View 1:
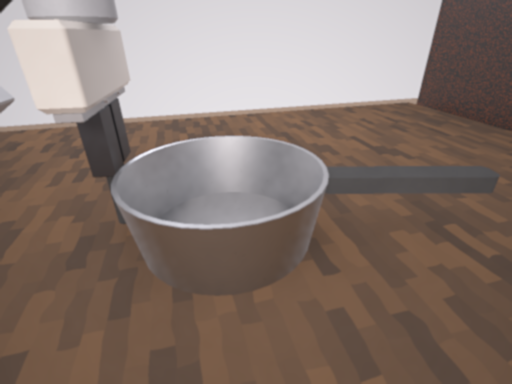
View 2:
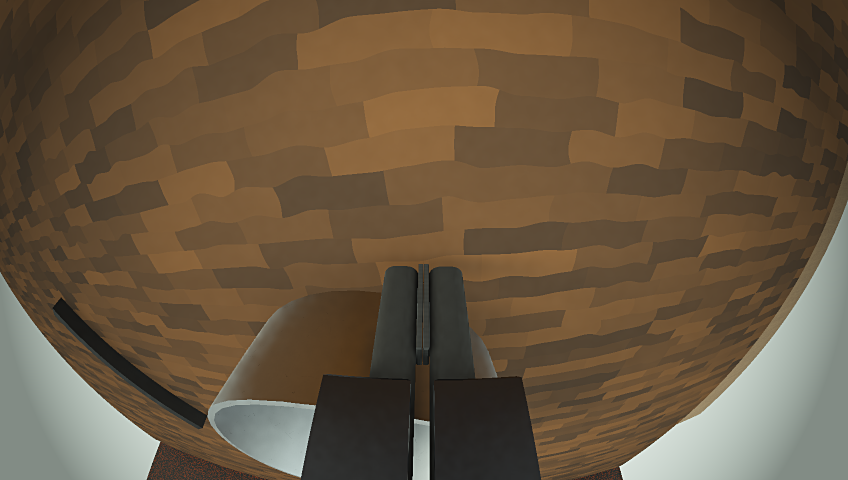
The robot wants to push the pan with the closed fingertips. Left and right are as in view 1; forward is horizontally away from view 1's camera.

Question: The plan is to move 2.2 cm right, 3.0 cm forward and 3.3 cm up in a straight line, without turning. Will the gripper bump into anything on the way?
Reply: Yes
